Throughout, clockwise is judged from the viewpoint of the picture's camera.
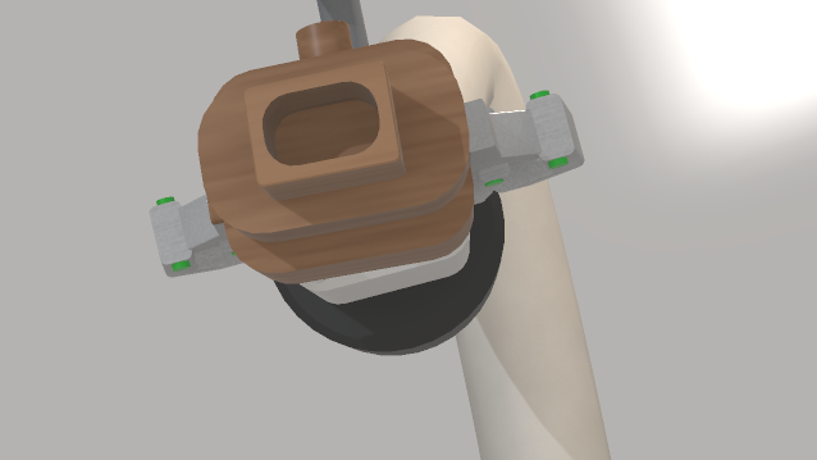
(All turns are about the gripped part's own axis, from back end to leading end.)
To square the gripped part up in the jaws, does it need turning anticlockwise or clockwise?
anticlockwise
